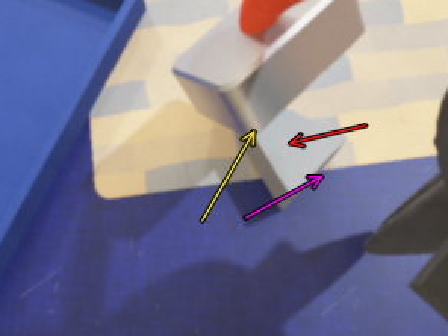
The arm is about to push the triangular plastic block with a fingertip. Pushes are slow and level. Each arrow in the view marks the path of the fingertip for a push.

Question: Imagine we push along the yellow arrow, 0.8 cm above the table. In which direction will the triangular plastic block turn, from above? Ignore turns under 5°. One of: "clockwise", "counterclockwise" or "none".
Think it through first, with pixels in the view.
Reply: The push goes from (202, 221) to (253, 131).
In the view, it goes mostly up.
The center of mass is at (280, 146). Projected to the push's height, it's at (278, 151).
The push's line passes left of the center of mass.
Pushing up, left of the center of mass, turns it clockwise.
Answer: clockwise
